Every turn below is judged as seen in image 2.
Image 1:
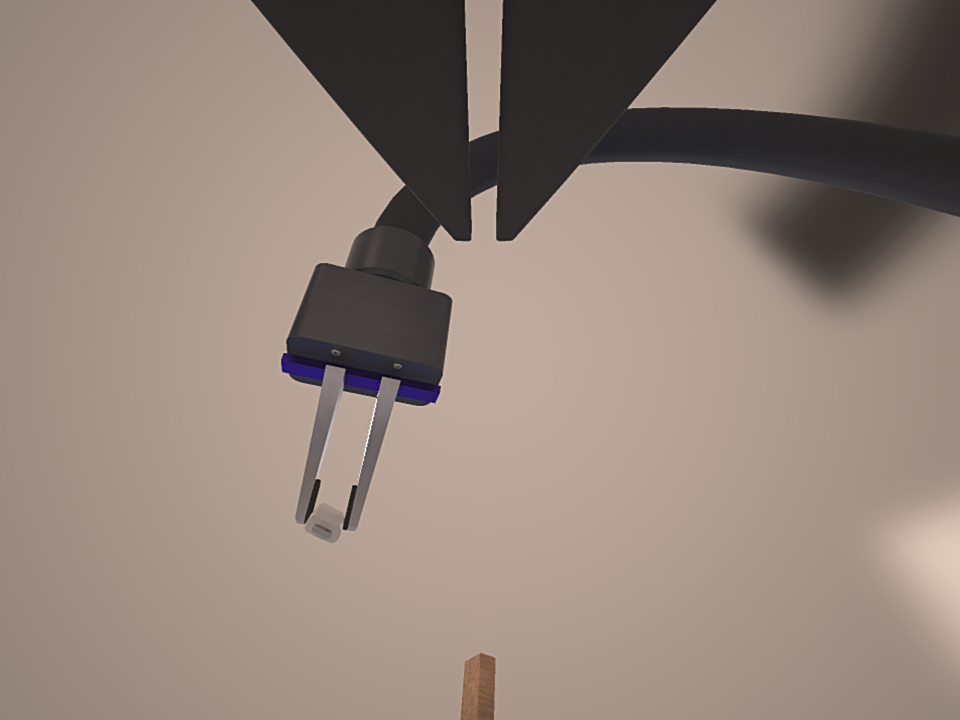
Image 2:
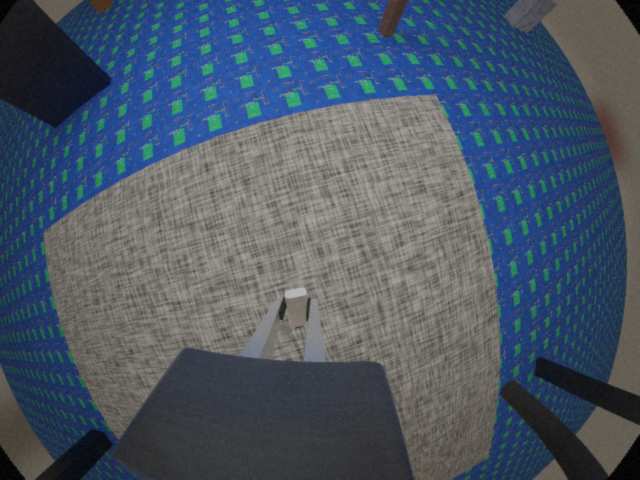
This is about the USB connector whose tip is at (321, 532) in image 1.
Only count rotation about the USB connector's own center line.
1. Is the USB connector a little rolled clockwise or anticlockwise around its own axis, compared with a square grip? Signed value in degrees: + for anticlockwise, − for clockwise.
17
